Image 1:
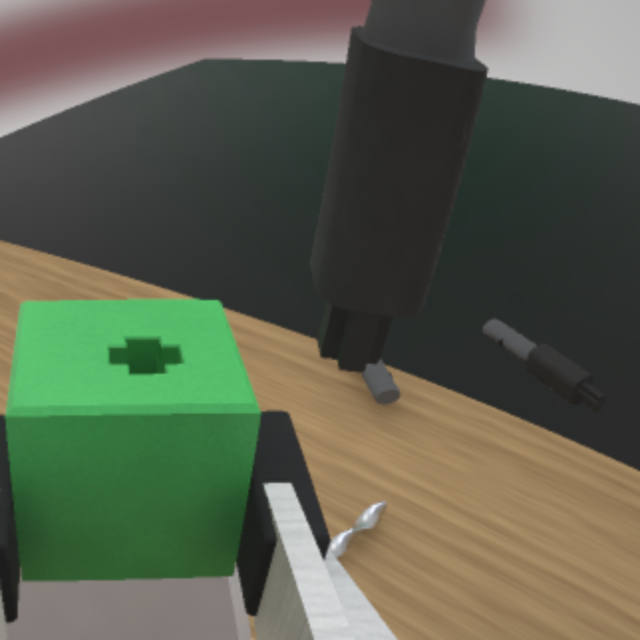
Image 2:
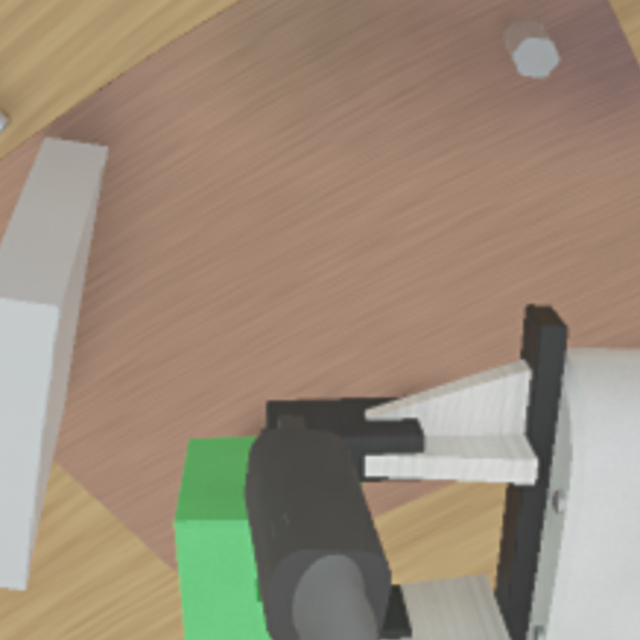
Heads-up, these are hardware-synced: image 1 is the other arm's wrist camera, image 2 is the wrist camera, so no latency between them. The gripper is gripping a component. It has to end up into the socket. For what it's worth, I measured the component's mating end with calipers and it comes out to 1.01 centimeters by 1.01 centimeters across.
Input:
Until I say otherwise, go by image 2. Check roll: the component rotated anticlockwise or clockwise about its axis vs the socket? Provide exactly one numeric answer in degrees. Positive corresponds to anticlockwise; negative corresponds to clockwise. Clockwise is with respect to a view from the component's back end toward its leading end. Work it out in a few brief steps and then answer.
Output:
Across its leading end, its midline runs from [260, 438] to [313, 441]
Matched to the socket, that would run from [260, 441] to [313, 438]
So it's rolled about 8° clockwise
Answer: -8
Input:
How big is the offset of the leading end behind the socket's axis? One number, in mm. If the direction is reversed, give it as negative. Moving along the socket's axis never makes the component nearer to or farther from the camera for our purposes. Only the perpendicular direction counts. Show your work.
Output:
Image 2: leading end at [287, 439], socket at [285, 591]
Image 1: leading end at [347, 353], socket at [145, 354]
Let g be the gap along the axis, d the offset away from image 2's camera, and s the offset to the right in image 2
s ≈ 0.0 mm
In image 2 it looks -27.2 mm out along the axis: 0.57 g + 0.82 d = -27.2
In image 1 it looks 2.0 mm out along the axis: 0.86 g - 0.04 d - 0.5 s = 2.0
Solving: g = 0.8 mm, d = -33.7 mm
Answer: -33.7
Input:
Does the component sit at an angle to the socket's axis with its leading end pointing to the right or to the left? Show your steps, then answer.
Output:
Leading end at [287, 439]
50 mm back along its center line: [326, 594]
If it were straight, that would be at [285, 600]
The difference has a component of 41.2 px to the right
At about 7.1 px/mm, that's 41.2 / 7.1 = 5.8 mm
Its back end leans asin(5.8 / 50) = 7° that way, so its leading end points to the left
Answer: left
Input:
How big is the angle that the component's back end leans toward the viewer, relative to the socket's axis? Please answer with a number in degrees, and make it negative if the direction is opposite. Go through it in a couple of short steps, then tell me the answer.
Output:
If it were straight, the component would be seen about 27° from end-on
It's seen about 27° from end-on
Its back end leans 27 - 27 = 0°
Answer: 0
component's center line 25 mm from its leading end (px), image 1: [381, 220]
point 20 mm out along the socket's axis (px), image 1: [149, 237]
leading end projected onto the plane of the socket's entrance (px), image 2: [287, 438]
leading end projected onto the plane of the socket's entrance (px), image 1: [346, 357]
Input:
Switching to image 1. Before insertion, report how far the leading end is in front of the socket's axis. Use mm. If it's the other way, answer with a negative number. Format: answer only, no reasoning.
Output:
-7.9
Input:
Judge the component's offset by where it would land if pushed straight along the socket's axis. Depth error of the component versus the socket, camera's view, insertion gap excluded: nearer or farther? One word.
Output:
farther
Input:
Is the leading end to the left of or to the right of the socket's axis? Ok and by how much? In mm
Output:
32.7 mm right
